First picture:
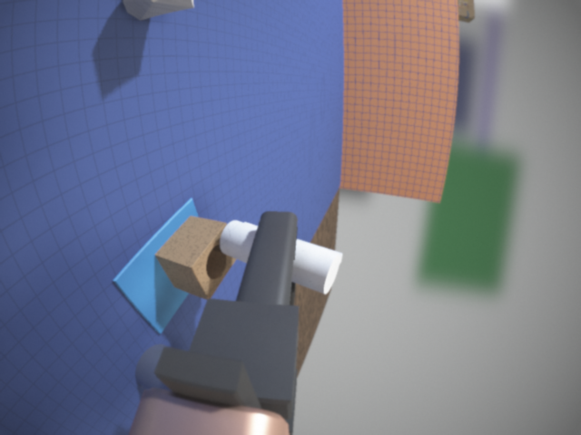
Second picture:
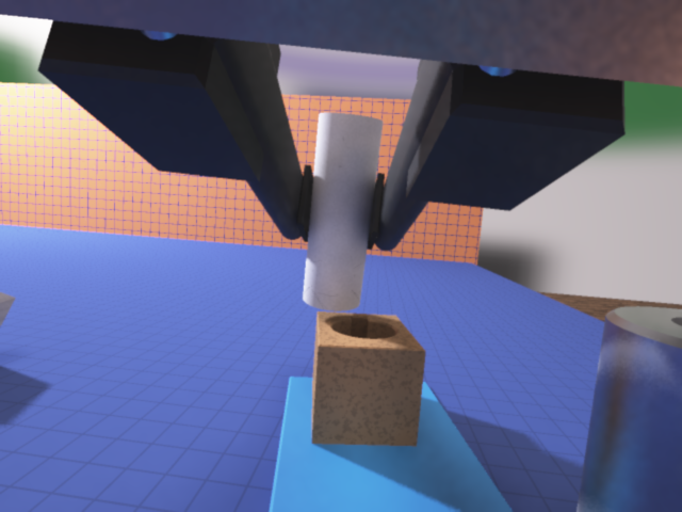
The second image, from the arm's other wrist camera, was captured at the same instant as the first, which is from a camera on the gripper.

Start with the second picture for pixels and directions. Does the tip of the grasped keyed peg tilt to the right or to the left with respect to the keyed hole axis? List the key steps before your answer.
Tip at (331, 299)
50 mm back along its center line: (346, 164)
If it were straight, that would be at (341, 165)
The difference has a component of 5.8 px to the right
At about 2.81 px/mm, that's 5.8 / 2.81 = 2.1 mm
Its rear end leans asin(2.1 / 50) = 2° that way, so its tip points to the left
Answer: left
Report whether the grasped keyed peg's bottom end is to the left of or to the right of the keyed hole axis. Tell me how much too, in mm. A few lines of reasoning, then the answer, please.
Tip at (331, 299), keyed hole at (363, 327)
Gap along the axis ≈ 6.4 mm
Pushed straight in, it lands at (330, 316)
Its miss has a component of 34.3 px to the left
Scale that way ≈ 2.74 px/mm
Offset = 34.3 / 2.74 = 12.5 mm
Answer: 12.5 mm left
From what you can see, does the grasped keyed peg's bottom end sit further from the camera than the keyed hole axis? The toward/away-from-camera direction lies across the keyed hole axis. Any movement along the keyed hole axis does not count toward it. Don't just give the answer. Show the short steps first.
The second picture: tip at (331, 299), keyed hole at (363, 327)
The first picture: tip at (231, 237), keyed hole at (217, 262)
Let g be the gap along the axis, d the offset away from the second picture's camera, and s the offset to the right in the second picture
s ≈ -12.5 mm
In the second picture it looks 9.2 mm out along the axis: 0.96 g + 0.28 d + 0.01 s = 9.2
In the first picture it looks -16.9 mm across the axis (down is positive): -0.75 d + 0.66 s = -16.9
Solving: g = 6.3 mm, d = 11.5 mm
Answer: yes
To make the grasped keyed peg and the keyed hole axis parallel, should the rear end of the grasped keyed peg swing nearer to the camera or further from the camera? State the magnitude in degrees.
8° further
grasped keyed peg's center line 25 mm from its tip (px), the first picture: (265, 250)
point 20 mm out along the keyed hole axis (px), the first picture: (245, 269)
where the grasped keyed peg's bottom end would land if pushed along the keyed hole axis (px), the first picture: (223, 235)
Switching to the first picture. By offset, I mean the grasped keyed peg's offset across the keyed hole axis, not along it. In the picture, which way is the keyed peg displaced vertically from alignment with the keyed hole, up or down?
Up
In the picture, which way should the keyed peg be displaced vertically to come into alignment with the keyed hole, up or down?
Down
